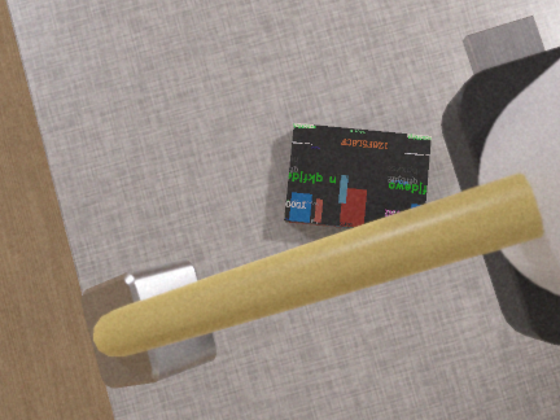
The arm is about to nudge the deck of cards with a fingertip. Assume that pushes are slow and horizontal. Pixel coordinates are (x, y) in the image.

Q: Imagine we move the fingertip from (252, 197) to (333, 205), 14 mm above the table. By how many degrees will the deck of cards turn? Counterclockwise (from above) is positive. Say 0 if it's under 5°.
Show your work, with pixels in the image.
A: In the image, it goes mostly right.
The center of mass is at (357, 179).
The push's line passes below the center of mass.
Pushing right, below the center of mass, turns it counterclockwise.
Answer: 23
